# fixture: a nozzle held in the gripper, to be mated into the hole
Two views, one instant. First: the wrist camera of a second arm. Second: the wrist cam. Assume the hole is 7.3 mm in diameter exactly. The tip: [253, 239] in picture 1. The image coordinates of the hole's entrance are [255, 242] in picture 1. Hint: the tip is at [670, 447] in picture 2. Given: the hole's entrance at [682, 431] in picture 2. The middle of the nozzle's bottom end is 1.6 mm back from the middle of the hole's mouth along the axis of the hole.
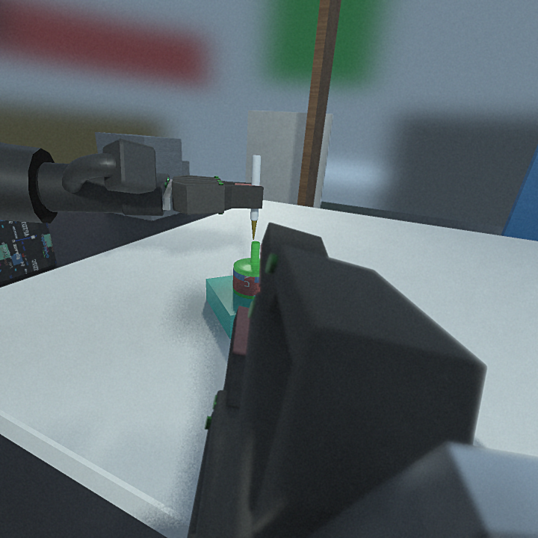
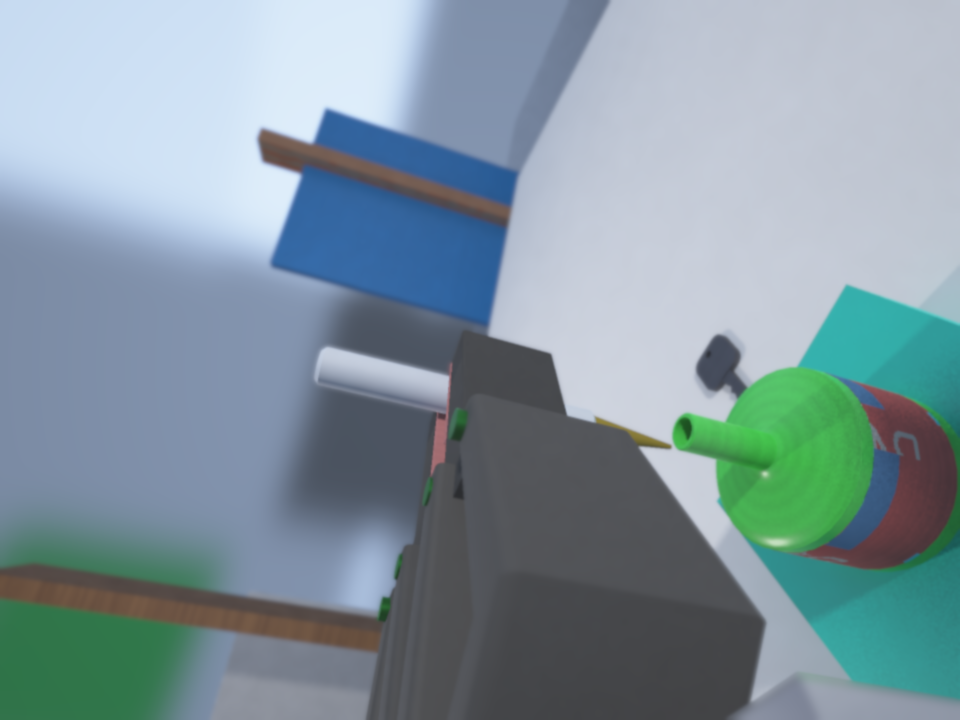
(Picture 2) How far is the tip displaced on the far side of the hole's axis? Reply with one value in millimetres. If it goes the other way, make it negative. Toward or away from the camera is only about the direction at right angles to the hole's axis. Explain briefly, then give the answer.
Picture 2: tip at [670, 447], hole at [682, 431]
Picture 1: tip at [253, 239], hole at [255, 242]
Let g be the gap along the axis, d the offset away from picture 2's camera, and s the offset downward in picture 2
s ≈ 4.6 mm
In picture 2 it looks 1.9 mm out along the axis: 0.84 g + 0.54 d - 0.01 s = 1.9
In picture 1 it looks -2.8 mm across the axis (right is positive): 0.64 d - 0.77 s = -2.8
Solving: g = 1.6 mm, d = 1.2 mm
So: 1.2
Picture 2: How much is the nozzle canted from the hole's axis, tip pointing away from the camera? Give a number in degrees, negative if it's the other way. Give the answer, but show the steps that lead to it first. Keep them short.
If it were straight, the nozzle would be seen about 58° from end-on
It's seen about 57° from end-on
Its back end leans 58 - 57 = 1° towards the camera, so its tip points away from the camera
So: 1
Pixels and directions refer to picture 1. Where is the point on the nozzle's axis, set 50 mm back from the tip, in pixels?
[255, 193]
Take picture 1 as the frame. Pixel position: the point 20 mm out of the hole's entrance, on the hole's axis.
[256, 224]
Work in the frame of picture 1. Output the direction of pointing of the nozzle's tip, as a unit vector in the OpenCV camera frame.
[-0.06, 0.91, 0.40]
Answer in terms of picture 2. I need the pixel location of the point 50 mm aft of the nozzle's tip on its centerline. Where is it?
[480, 402]
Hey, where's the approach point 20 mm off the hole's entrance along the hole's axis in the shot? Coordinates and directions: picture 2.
[610, 412]
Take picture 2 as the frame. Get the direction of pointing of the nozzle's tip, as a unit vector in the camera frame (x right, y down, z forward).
[0.95, 0.24, 0.20]
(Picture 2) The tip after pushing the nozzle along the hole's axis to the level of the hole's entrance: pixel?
[675, 448]
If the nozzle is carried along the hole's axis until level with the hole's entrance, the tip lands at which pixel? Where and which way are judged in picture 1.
[253, 241]
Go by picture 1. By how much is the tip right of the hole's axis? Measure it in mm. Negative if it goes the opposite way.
-2.8
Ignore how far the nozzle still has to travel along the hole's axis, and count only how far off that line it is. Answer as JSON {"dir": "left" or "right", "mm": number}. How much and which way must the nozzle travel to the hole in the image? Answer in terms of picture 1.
{"dir": "right", "mm": 2.8}
